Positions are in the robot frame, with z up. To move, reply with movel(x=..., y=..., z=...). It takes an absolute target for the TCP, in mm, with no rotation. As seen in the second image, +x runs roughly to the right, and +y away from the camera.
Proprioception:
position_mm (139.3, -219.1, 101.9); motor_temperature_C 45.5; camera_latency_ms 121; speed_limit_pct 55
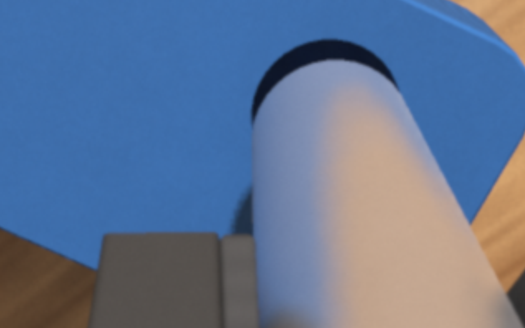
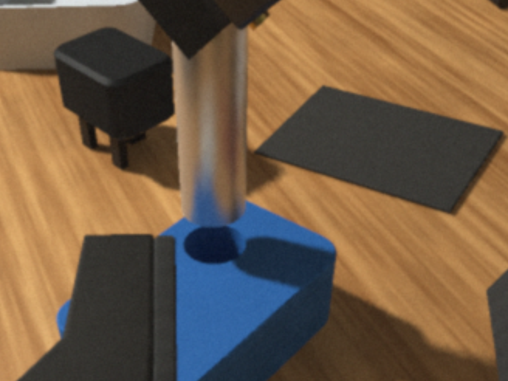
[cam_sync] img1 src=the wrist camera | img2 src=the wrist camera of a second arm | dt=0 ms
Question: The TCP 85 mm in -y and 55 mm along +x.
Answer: movel(x=194.3, y=-304.1, z=101.9)

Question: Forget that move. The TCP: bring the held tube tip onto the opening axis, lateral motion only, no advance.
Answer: movel(x=139.4, y=-219.1, z=101.9)
